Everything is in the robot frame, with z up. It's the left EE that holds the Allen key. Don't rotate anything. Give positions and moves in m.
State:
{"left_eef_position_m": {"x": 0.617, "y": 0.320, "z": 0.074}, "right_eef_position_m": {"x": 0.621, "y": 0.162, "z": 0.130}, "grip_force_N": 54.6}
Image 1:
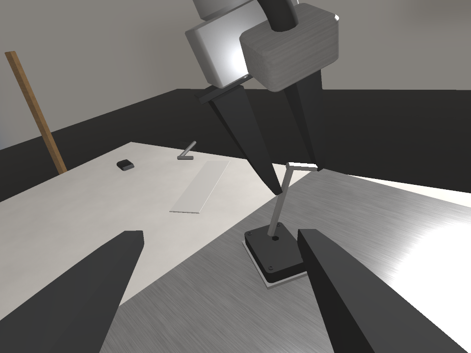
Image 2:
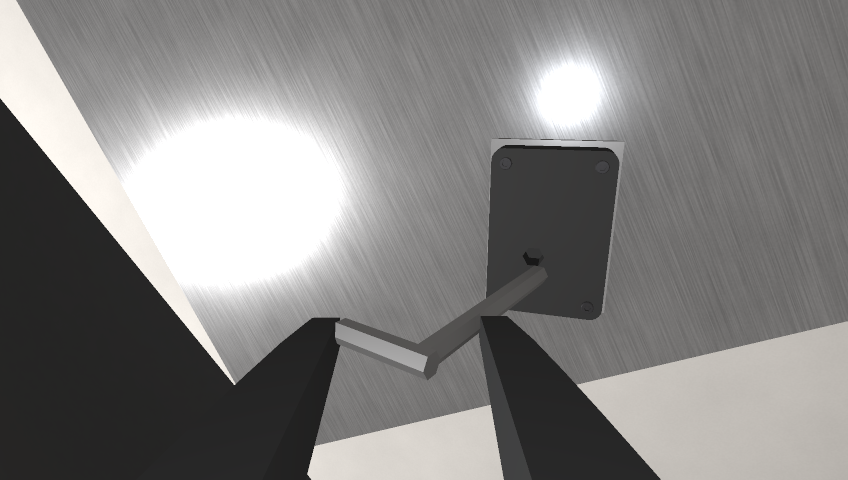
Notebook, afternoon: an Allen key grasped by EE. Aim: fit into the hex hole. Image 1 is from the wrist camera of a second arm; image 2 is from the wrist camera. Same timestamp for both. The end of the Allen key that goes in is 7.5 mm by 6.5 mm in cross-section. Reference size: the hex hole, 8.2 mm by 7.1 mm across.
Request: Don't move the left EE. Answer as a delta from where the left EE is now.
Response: {"x": 0.000, "y": 0.000, "z": 0.000}
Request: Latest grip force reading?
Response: 54.6 N
